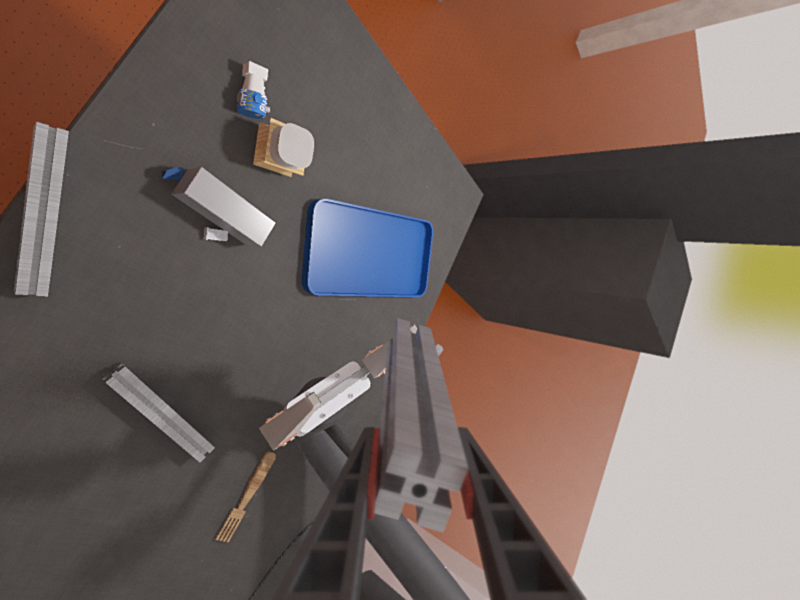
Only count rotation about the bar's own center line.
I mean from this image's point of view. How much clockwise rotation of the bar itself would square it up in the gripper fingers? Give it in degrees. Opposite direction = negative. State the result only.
-17.7

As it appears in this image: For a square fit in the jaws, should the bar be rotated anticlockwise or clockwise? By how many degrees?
anticlockwise, 17.7°

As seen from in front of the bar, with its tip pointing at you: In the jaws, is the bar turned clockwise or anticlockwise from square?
anticlockwise

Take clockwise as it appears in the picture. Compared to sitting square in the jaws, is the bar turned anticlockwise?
no
